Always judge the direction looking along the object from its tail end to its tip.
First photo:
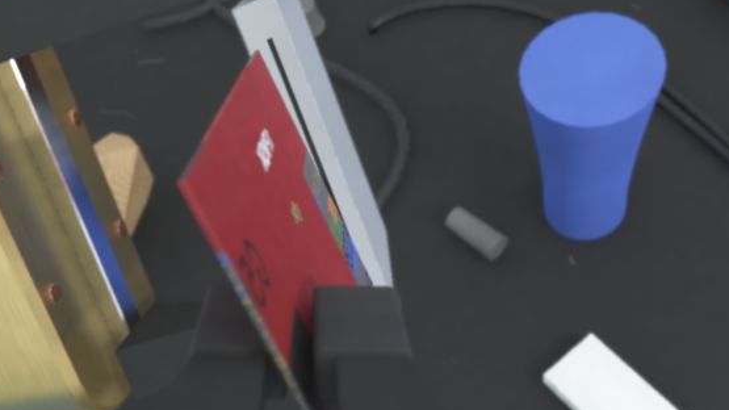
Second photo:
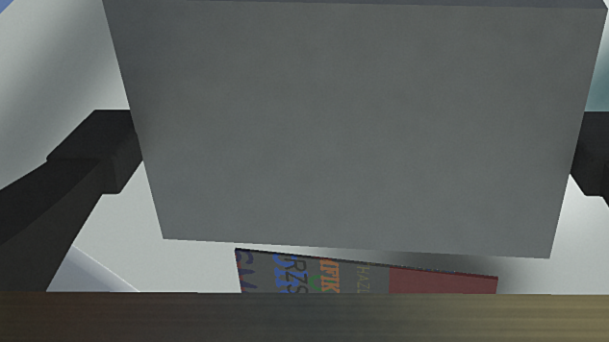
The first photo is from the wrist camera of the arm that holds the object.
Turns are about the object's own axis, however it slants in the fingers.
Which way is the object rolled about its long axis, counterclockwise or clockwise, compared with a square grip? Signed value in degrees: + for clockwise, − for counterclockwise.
-26.6
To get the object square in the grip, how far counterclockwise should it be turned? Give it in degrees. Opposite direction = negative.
-26.6
